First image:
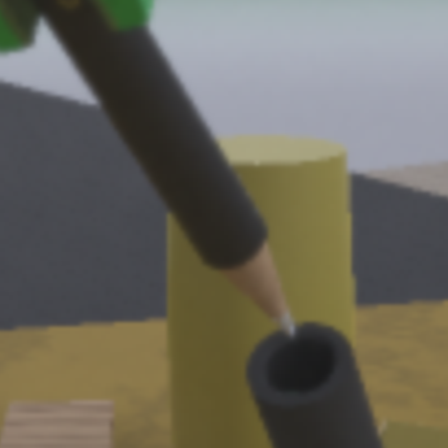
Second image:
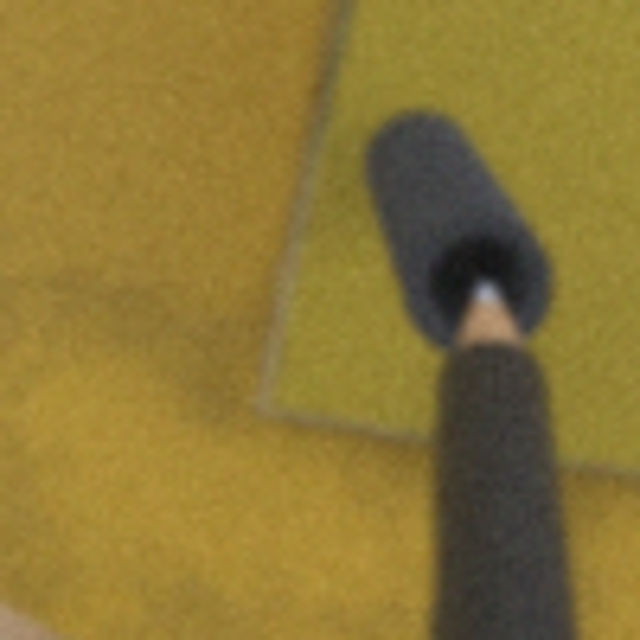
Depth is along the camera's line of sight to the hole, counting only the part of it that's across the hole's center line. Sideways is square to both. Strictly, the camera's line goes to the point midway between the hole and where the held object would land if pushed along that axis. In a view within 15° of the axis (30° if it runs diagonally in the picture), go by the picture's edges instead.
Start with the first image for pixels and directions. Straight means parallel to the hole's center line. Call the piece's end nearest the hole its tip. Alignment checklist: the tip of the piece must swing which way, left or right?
left

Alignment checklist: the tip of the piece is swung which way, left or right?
right

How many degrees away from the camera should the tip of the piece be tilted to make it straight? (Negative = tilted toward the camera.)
-5°
